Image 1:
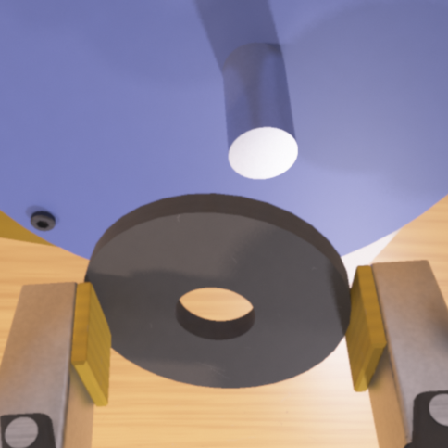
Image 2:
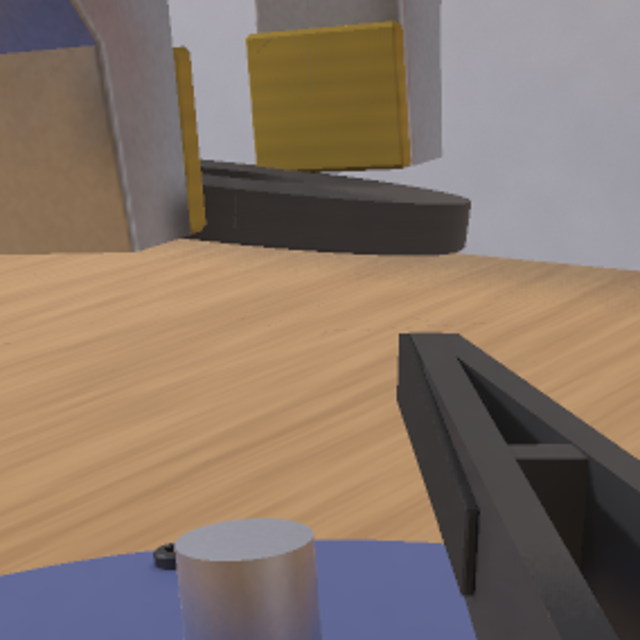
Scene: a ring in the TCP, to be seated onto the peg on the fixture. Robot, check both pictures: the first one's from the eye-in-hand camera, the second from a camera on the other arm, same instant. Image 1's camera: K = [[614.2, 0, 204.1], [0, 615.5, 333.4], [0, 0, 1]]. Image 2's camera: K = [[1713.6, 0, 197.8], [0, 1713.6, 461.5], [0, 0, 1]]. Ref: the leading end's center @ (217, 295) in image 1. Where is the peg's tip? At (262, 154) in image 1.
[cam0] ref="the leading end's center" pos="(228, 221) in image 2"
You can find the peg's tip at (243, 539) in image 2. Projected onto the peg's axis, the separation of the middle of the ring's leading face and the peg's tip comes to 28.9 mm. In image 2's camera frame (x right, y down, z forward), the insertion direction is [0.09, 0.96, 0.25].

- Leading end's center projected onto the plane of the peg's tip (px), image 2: (253, 505)
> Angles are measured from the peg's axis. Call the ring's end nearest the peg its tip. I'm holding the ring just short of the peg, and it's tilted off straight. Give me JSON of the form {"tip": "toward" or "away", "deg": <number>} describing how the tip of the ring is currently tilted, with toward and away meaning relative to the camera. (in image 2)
{"tip": "toward", "deg": 2}
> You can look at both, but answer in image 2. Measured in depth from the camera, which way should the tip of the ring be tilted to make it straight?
Away from the camera
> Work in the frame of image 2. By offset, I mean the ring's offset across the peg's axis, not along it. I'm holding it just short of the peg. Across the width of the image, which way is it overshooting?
To the right.
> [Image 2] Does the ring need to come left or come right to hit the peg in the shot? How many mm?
Left, 1.2 mm
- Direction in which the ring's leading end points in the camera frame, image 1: [0.10, -0.79, 0.61]
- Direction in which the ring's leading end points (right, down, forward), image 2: [-0.10, 0.97, 0.22]
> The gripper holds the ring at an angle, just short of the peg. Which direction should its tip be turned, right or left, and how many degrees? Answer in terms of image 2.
Right, 11 degrees
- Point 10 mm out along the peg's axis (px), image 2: (234, 437)
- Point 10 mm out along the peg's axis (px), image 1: (267, 193)
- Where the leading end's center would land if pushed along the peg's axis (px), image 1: (210, 173)
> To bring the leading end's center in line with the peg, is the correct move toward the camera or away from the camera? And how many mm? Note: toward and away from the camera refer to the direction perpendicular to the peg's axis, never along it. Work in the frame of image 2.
Toward, 11.1 mm
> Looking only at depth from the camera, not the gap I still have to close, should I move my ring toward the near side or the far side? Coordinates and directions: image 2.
Toward the near side.
